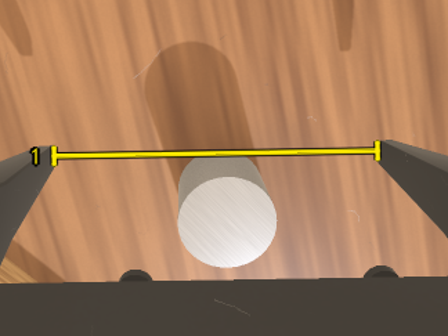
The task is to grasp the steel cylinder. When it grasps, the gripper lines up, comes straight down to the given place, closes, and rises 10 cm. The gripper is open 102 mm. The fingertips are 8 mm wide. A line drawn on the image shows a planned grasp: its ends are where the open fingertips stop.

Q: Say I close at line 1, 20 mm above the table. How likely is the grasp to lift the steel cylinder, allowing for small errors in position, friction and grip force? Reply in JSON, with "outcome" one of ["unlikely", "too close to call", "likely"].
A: {"outcome": "unlikely"}
